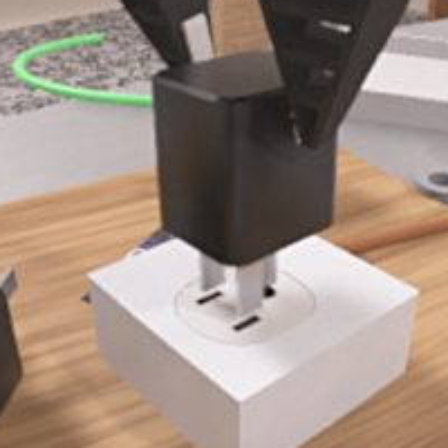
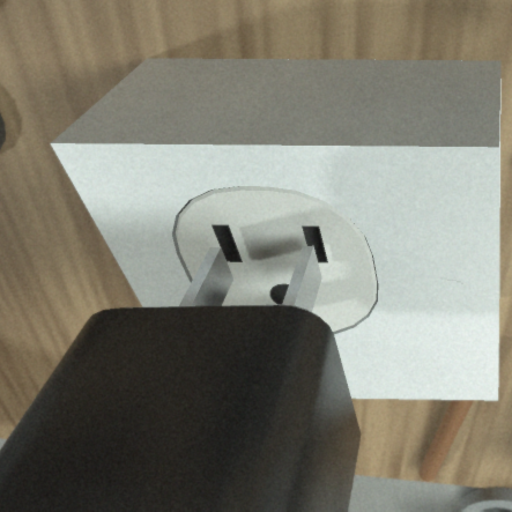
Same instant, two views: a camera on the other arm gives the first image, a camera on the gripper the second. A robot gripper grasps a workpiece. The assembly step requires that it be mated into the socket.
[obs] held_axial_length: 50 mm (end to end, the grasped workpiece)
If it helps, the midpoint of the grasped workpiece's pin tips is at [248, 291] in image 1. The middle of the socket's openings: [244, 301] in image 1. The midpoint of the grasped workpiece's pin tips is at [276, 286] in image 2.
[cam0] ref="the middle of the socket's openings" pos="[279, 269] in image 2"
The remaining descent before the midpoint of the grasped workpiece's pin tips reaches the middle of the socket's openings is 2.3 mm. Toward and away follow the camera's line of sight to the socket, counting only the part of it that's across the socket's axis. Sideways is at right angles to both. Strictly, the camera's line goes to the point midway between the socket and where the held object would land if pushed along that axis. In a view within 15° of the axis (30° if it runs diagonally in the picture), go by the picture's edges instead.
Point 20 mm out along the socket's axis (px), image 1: [245, 224]
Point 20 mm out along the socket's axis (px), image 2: [229, 386]
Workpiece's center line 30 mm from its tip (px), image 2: [199, 493]
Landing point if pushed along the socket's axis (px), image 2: [281, 274]
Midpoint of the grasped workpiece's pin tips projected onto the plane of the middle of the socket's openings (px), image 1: [248, 299]
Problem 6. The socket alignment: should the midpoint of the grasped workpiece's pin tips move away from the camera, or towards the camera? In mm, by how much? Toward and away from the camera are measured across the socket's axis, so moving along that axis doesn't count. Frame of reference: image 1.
Towards, 1 mm
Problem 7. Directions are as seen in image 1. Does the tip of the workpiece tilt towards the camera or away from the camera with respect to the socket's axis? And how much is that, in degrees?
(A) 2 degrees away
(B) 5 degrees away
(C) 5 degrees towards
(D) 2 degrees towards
D
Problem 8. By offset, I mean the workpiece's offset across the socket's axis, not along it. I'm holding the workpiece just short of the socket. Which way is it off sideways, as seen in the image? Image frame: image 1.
Right.
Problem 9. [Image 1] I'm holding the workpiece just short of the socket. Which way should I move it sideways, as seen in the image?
Left.
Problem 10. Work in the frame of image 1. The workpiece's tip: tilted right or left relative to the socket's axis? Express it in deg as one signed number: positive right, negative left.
1
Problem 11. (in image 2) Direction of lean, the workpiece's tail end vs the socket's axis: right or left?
Right
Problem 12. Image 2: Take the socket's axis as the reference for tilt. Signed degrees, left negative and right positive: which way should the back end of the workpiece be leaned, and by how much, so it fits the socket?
-2°
